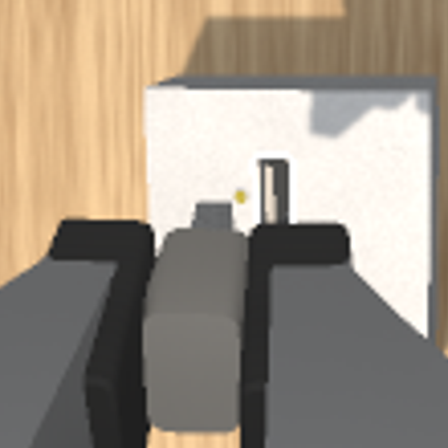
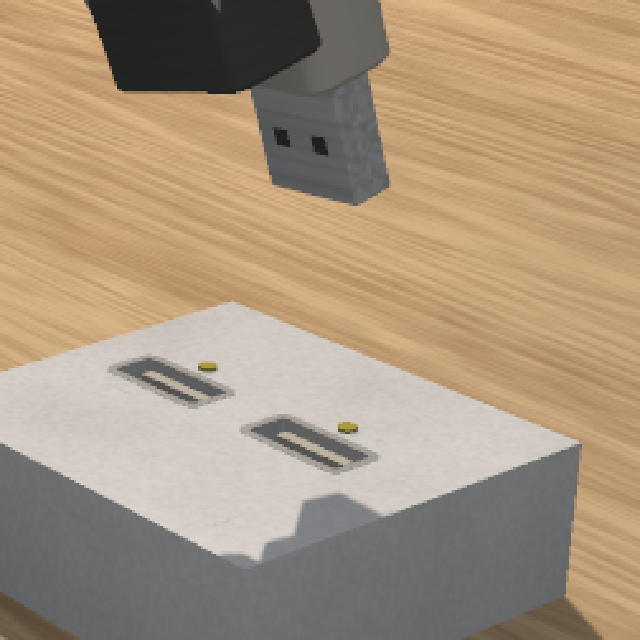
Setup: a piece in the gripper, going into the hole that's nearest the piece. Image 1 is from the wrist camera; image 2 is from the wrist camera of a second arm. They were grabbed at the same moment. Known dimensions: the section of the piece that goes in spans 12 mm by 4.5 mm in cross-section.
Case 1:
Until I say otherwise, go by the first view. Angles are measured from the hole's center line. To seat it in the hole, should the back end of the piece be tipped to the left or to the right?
left
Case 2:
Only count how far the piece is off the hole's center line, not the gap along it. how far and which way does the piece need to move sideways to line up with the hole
0.7 mm right
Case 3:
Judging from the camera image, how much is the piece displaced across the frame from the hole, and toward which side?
0.7 mm toward the left
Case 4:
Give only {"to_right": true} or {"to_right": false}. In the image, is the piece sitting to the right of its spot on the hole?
{"to_right": false}
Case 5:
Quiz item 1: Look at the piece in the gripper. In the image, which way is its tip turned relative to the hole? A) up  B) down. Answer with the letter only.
A
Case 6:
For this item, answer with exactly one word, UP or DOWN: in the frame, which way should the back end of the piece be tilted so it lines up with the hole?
UP
